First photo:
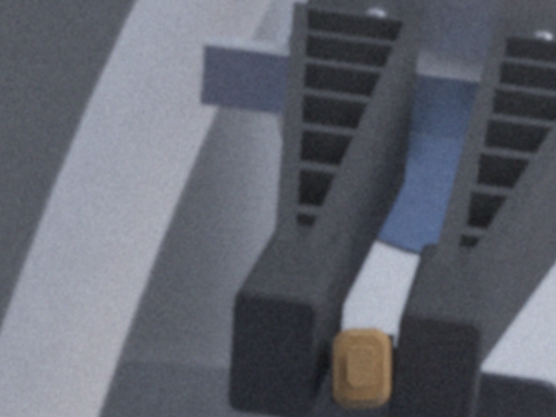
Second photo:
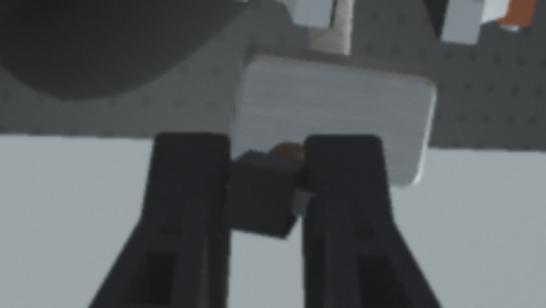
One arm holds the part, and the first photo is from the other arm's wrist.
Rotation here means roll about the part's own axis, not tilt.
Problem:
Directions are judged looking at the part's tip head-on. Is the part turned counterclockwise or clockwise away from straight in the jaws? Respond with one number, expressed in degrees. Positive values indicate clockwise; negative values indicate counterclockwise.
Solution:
-9

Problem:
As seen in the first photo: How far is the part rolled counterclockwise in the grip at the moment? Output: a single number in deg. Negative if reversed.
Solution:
+9

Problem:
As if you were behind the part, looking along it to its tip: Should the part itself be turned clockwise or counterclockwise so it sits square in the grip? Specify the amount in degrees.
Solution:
Counterclockwise, 9°

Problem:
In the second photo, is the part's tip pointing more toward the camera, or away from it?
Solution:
Away
